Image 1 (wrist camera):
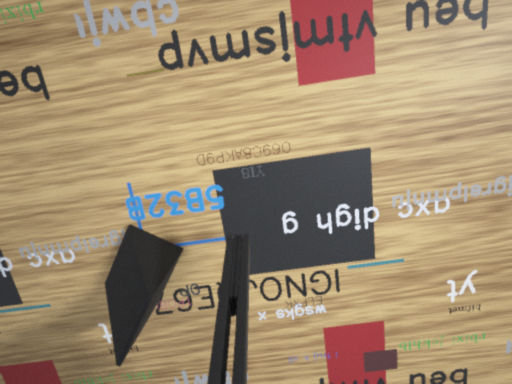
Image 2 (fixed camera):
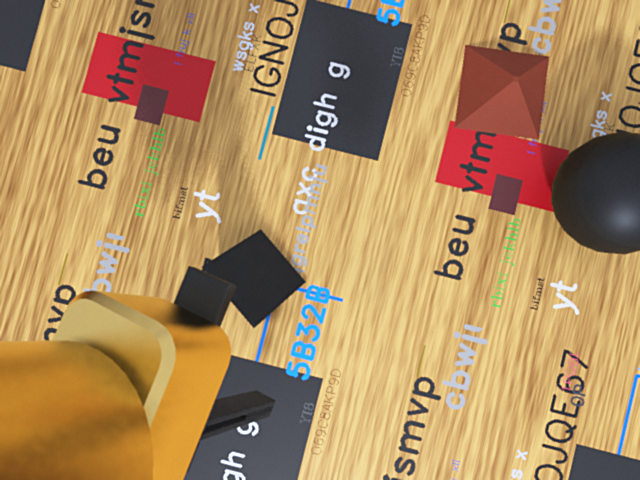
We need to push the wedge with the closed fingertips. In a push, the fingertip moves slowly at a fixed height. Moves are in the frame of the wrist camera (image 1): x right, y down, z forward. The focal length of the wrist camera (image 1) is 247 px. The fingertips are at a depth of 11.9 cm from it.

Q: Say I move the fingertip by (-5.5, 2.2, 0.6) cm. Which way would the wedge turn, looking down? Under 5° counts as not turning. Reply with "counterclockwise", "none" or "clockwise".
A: counterclockwise

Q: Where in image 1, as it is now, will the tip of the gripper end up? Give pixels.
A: (131, 286)

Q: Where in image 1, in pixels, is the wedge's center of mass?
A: (140, 283)

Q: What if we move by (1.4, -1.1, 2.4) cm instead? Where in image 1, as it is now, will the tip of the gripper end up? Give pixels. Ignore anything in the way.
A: (266, 216)

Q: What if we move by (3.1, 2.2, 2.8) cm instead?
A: (294, 270)

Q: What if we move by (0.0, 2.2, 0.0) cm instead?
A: (239, 290)

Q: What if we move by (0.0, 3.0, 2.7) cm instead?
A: (242, 285)

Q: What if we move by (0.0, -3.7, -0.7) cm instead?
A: (237, 166)
